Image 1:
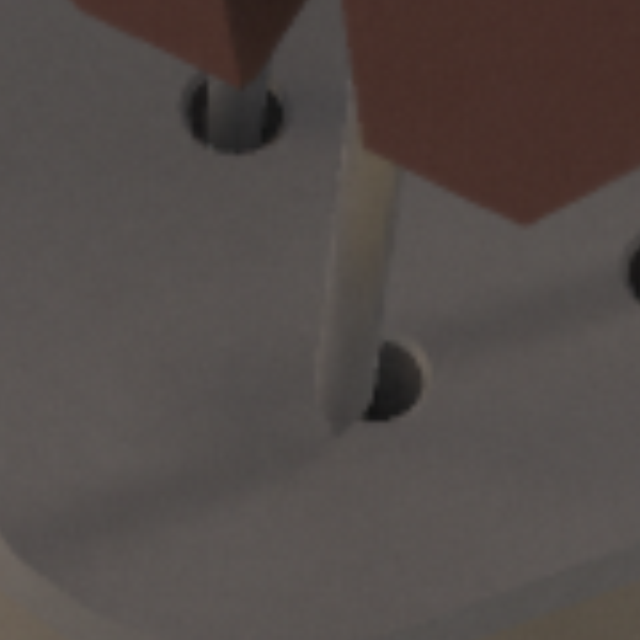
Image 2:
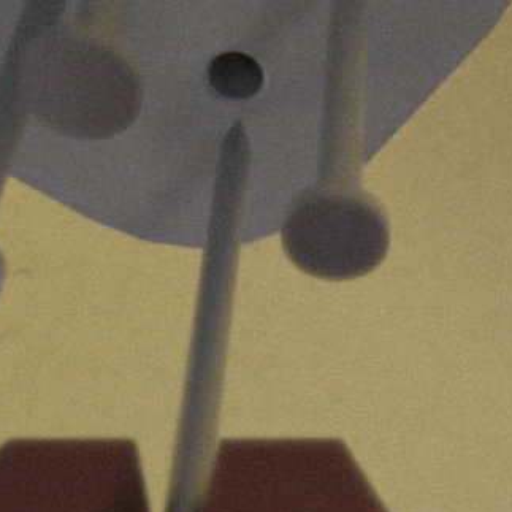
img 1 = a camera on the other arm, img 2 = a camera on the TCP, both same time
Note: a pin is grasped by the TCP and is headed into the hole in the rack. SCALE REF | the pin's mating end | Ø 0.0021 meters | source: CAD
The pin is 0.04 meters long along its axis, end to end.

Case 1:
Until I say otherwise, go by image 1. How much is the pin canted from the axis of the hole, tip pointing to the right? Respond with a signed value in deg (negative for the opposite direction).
1
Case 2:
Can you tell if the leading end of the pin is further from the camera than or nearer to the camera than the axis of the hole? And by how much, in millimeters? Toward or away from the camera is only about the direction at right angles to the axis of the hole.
2.8 mm nearer
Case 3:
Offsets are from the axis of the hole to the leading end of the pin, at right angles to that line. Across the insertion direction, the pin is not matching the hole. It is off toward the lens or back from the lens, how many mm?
Toward the lens, 2.8 mm.
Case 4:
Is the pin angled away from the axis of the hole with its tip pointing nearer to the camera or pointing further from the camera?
further
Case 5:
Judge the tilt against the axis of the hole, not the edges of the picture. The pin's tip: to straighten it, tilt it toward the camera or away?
Toward, by 2°.
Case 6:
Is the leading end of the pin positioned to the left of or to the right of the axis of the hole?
left
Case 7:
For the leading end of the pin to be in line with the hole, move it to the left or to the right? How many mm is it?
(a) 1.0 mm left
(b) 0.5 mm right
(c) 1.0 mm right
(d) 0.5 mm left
c
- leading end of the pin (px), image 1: (338, 434)
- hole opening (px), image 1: (376, 375)
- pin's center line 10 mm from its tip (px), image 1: (356, 293)
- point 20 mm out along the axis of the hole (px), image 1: (427, 59)
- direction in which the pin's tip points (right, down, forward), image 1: [-0.16, 0.39, 0.91]
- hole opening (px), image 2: (235, 78)
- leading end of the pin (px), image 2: (239, 120)
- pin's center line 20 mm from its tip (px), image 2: (207, 352)
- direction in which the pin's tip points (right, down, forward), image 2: [0.00, -0.74, 0.67]
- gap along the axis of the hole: 0.2 mm
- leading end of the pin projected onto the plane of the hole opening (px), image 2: (239, 118)
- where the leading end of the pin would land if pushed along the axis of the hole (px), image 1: (337, 436)
